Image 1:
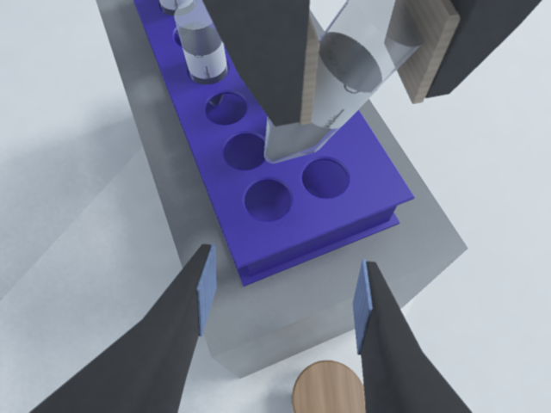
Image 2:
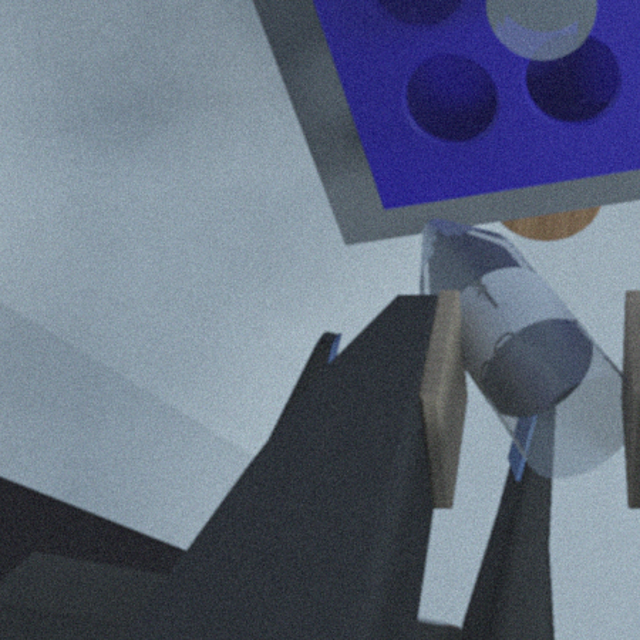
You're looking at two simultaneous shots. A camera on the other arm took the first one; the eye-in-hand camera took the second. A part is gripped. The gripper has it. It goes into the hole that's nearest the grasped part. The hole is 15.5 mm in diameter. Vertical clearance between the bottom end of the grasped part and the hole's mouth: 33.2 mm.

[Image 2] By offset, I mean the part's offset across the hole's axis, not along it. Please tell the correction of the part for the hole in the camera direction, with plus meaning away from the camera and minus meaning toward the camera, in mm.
-4.9 mm
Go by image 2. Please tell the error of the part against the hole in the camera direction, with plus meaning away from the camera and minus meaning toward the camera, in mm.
+4.9 mm
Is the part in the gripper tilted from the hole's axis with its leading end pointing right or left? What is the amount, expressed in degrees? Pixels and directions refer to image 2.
left, 28 deg
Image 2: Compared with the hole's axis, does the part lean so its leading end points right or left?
left
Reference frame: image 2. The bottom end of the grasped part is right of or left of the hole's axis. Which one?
right
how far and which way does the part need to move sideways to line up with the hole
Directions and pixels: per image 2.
2.6 mm left
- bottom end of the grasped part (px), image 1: x=270, y=157
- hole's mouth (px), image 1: x=267, y=198
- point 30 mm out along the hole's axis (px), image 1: x=263, y=147
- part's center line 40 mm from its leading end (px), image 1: x=369, y=39
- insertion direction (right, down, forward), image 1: [0.03, 0.44, 0.89]
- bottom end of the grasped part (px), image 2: x=434, y=230
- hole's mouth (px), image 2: x=450, y=102
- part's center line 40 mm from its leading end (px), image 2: x=560, y=397
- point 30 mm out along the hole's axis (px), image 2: x=427, y=185
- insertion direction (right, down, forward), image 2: [0.01, -0.60, 0.80]
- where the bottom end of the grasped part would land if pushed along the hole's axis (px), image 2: x=458, y=132
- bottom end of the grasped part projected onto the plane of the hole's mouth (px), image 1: x=274, y=212
